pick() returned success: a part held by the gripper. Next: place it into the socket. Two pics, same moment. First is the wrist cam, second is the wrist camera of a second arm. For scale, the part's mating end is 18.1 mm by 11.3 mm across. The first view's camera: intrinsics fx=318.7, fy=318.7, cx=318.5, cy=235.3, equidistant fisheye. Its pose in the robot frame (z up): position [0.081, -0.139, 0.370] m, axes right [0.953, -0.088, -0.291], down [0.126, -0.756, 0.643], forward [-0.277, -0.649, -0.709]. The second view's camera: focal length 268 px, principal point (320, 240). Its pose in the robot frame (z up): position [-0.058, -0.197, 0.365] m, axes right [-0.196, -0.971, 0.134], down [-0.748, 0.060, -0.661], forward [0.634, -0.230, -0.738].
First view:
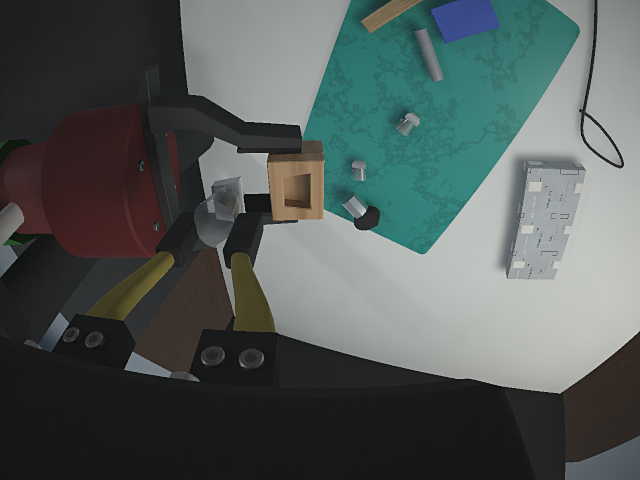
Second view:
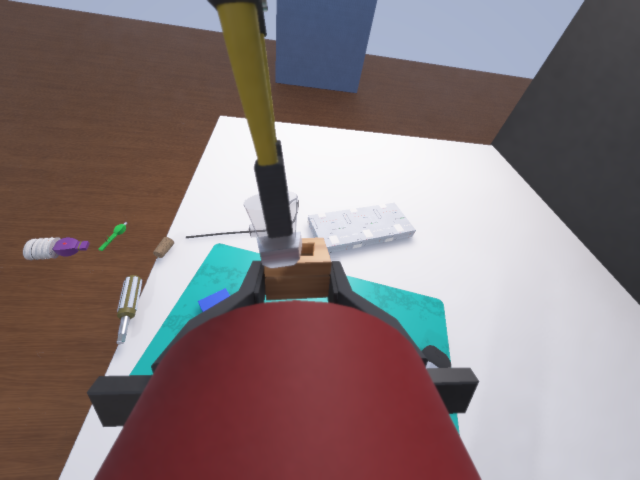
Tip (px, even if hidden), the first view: (232, 193)
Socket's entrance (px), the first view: (296, 192)
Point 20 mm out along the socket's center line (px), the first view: (295, 219)
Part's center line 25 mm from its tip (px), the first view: (216, 222)
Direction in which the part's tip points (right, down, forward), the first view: [0.00, -0.53, 0.85]
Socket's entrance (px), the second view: (296, 249)
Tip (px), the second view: (282, 261)
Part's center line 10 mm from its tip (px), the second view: (278, 240)
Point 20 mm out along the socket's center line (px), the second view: (297, 213)
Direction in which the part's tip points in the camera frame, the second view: [0.07, 0.84, 0.54]
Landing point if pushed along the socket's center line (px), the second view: (282, 282)
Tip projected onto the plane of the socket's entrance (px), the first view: (236, 180)
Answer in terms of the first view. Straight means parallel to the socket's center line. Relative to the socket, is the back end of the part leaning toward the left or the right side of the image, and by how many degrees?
Toward the left side, 4.2 degrees
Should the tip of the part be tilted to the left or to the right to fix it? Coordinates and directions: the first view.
The tip should be tilted to the left.
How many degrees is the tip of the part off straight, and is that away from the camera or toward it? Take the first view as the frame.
7.4°, away from the camera
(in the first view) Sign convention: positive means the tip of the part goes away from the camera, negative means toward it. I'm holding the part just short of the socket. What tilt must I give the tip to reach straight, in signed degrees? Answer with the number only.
-7.4
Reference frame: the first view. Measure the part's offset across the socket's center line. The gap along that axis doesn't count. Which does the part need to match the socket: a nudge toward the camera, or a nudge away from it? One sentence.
It needs a nudge away from the camera.
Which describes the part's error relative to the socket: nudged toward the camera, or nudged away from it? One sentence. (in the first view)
It's nudged toward the camera.
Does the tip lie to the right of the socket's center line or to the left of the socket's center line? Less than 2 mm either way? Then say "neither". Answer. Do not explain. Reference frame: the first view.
Left
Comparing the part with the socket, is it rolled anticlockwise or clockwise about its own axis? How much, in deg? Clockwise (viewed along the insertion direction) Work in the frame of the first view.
0.0°
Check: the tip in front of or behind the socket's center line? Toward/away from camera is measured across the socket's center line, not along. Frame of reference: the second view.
In front
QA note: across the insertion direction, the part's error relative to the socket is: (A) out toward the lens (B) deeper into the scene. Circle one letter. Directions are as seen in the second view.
A
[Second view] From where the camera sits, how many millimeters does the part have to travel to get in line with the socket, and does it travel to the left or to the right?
7 mm, to the right
